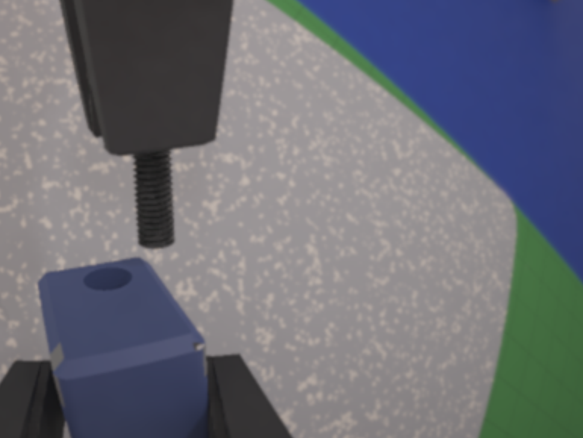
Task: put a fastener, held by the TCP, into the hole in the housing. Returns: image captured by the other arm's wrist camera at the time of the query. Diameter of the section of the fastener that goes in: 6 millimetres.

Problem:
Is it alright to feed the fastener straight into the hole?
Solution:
Not yet. Swing the fastener's back end 2 degrees to the near side, pivoting on its tip. Shift the fastener 8.0 mm left and 2.4 mm to the near side. Then slide it straight in.
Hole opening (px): (107,278)
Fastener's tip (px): (156,242)
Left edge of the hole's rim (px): (83,280)
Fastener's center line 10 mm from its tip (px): (153,180)
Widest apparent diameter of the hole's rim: 49 px
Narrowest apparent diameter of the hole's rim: 23 px
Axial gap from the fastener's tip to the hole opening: 4.2 mm
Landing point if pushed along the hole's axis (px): (158,266)
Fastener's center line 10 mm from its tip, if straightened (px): (151,180)
